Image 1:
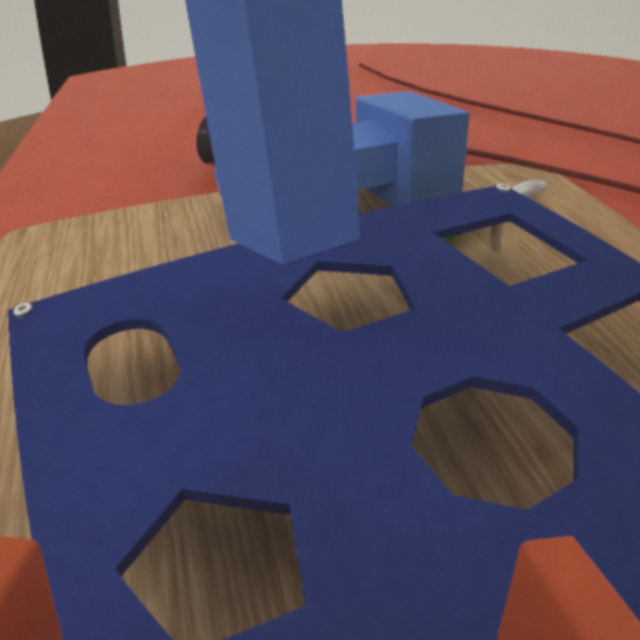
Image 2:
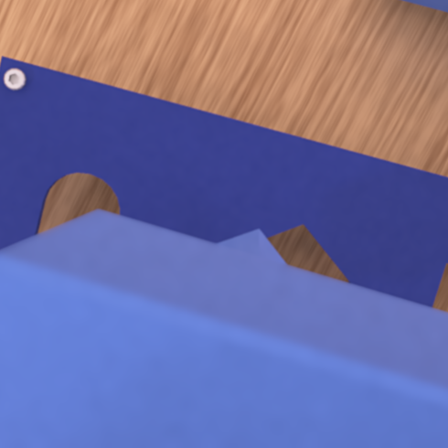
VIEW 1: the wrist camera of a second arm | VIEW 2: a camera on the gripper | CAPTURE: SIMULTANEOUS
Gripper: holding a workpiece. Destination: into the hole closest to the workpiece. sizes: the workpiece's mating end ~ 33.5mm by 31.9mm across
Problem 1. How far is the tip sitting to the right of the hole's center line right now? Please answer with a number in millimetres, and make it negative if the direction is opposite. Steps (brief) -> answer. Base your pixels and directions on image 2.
Tip at [240, 290], hole at [285, 287]
Gap along the axis ≈ 22.3 mm
Pushed straight in, it lands at [236, 272]
Its miss has a component of 48.8 px left
Scale that way ≈ 3.31 px/mm
Offset = 48.8 / 3.31 = 14.7 mm
So: -14.7

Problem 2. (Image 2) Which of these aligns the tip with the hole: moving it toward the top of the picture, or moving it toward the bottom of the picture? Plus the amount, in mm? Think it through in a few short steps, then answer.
Tip at [240, 290], hole at [285, 287]
Gap along the axis ≈ 22.3 mm
Pushed straight in, it lands at [236, 272]
Its miss has a component of 15.9 px toward the top of the picture
Scale that way ≈ 3.24 px/mm
Offset = 15.9 / 3.24 = 4.9 mm
So: Down, 4.9 mm

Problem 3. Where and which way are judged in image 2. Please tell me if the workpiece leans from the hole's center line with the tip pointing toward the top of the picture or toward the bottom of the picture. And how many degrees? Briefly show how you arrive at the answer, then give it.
Tip at [240, 290]
50 mm back along its center line: [233, 352]
If it were straight, that would be at [253, 358]
The difference has a component of 5.8 px toward the top of the picture
At about 5.09 px/mm, that's 5.8 / 5.09 = 1.1 mm
Its tail end leans asin(1.1 / 50) = 1° that way, so its tip points toward the bottom of the picture
So: Down, 1°

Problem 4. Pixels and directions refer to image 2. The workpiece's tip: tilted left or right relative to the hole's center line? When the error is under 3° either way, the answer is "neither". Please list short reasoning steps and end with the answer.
Tip at [240, 290]
50 mm back along its center line: [233, 352]
If it were straight, that would be at [253, 358]
The difference has a component of 20.8 px left
At about 5.28 px/mm, that's 20.8 / 5.28 = 3.9 mm
Its tail end leans asin(3.9 / 50) = 4° that way, so its tip points right
So: Right

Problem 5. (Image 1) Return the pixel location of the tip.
[297, 232]

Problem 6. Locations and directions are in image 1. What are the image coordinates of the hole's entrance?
[349, 291]

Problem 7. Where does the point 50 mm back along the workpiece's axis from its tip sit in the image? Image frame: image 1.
[273, 41]

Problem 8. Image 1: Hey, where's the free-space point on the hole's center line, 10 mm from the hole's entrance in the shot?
[350, 261]

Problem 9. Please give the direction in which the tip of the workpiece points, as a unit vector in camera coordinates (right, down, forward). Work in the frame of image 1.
[0.12, 0.76, 0.64]

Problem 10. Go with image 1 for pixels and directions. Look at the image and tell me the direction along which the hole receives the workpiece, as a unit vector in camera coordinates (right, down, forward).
[0.04, 0.78, 0.62]

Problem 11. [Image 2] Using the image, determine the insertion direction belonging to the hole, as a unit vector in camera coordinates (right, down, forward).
[-0.02, -0.13, 0.99]

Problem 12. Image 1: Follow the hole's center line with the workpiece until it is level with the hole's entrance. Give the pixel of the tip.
[300, 303]
